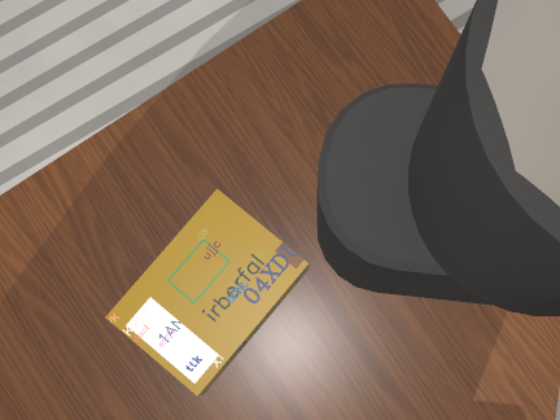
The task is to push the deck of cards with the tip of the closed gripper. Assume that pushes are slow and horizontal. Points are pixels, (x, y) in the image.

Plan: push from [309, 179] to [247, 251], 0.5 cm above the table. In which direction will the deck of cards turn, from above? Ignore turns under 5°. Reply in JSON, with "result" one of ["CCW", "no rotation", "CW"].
{"result": "no rotation"}
